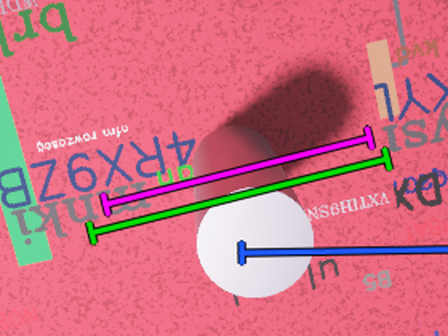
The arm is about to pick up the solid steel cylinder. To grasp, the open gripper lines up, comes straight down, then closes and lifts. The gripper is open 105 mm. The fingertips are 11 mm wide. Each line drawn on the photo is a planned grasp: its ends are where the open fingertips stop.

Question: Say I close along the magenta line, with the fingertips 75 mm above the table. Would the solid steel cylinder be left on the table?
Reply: Yes
